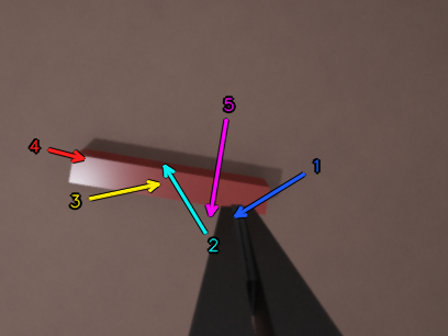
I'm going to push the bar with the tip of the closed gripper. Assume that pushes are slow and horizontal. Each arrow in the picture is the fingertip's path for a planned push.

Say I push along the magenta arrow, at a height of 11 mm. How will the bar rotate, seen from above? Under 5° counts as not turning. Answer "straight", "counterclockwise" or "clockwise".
clockwise
